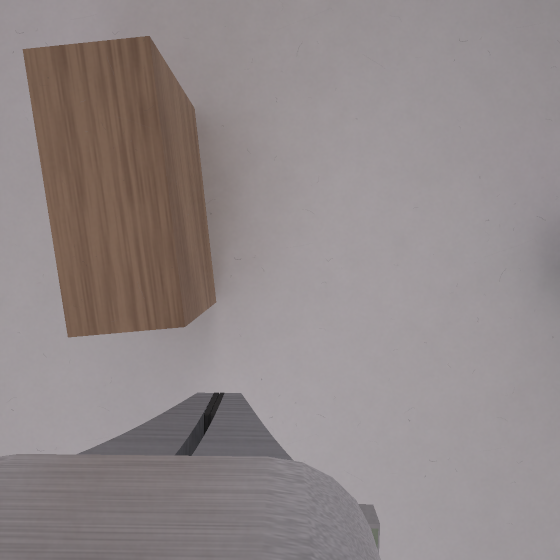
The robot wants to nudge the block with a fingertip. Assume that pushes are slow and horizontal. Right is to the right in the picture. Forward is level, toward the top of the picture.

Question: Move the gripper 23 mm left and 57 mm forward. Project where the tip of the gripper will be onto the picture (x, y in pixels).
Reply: (159, 270)

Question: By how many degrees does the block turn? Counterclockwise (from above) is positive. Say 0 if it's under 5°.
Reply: 0
